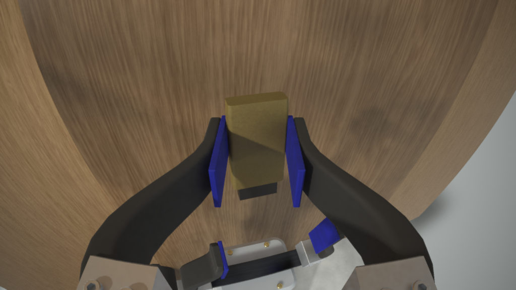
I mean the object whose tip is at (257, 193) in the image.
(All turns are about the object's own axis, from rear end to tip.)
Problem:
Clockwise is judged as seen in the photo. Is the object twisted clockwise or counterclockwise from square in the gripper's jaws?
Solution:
Counterclockwise

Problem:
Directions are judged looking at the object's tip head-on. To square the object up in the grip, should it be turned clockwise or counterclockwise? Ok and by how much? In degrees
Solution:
Counterclockwise, 16°

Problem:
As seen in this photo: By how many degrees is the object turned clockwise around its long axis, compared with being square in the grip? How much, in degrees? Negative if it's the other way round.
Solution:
-16

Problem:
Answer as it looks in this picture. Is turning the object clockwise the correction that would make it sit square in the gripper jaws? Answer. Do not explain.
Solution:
Yes
